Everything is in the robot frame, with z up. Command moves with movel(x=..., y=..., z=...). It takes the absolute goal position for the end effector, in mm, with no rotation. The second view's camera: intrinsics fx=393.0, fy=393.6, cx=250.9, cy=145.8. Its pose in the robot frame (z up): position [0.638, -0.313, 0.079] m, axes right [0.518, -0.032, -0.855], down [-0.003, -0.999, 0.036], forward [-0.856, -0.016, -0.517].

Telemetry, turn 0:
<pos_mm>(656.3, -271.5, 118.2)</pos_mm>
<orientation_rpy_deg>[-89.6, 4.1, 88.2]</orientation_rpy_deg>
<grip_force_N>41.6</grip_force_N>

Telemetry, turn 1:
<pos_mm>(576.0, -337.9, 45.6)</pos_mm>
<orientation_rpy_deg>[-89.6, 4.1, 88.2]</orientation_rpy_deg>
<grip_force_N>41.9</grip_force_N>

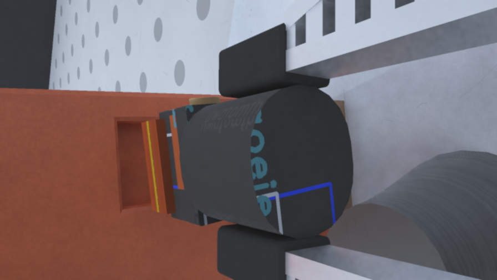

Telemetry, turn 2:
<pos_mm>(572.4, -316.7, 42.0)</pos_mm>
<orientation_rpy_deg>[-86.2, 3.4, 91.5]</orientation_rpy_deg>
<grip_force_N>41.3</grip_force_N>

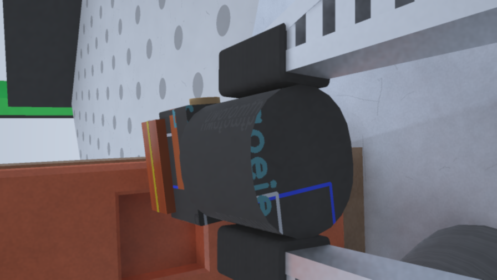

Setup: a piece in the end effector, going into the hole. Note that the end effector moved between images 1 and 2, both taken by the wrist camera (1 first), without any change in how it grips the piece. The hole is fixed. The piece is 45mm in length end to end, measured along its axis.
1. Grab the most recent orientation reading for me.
[-86.2, 3.4, 91.5]
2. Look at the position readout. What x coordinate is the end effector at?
572.4
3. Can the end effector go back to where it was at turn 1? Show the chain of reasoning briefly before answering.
Now at (572.4, -316.7, 42.0)
Move by (3.6, -21.2, 3.6)
x: 572.4 + 3.6 = 576.0
y: -316.7 - 21.2 = -337.9
z: 42.0 + 3.6 = 45.6
=> movel(x=576.0, y=-337.9, z=45.6)
